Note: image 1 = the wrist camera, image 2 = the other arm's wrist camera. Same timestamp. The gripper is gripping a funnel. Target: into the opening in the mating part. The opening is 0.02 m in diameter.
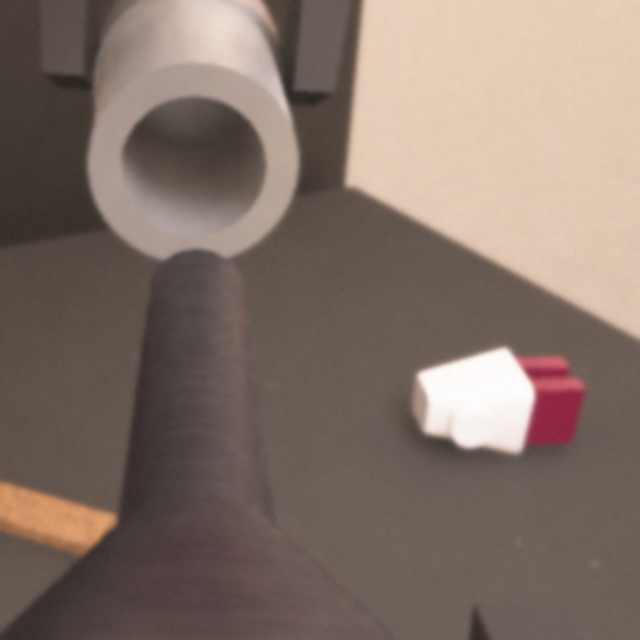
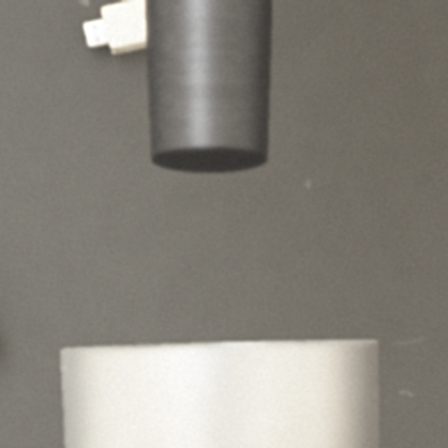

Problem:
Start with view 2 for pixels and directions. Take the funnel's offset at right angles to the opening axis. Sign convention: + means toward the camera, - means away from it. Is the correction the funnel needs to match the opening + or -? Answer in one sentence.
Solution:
The correction is +.
